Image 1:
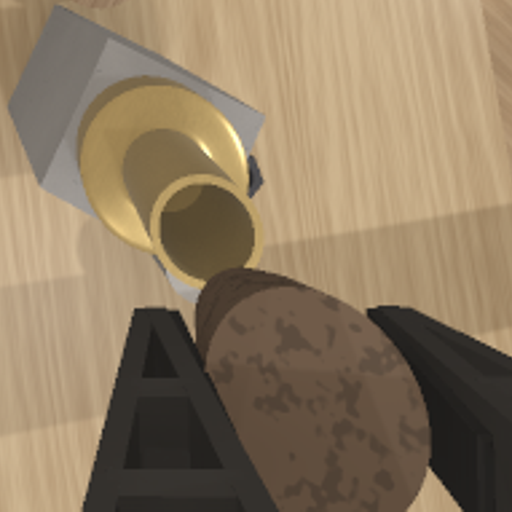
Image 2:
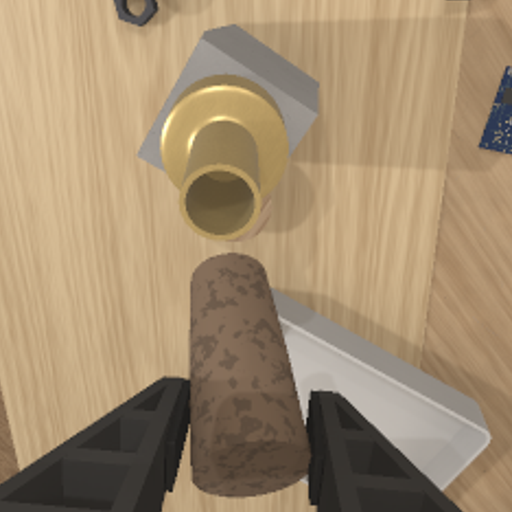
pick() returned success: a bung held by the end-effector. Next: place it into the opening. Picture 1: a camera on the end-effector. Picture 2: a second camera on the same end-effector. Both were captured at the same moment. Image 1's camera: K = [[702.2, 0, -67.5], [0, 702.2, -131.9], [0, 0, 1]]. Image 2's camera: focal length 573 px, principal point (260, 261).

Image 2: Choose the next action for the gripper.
Swing the bung's tail end 7 degrees to the left and 16 degrees toward the viewer, pivoting on its tip. Shift the bung 3.4 mm to the left. Then push it straight in.
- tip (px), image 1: (251, 328)
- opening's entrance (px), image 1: (206, 231)
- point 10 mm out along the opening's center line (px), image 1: (219, 249)
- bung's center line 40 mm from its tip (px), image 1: (304, 393)
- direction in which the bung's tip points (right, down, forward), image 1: [0.26, 0.40, 0.88]
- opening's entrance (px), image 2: (220, 203)
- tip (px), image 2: (229, 280)
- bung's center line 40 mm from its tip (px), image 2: (250, 449)
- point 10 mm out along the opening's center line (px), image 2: (218, 218)
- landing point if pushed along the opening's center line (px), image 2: (232, 205)
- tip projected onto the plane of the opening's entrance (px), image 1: (189, 230)
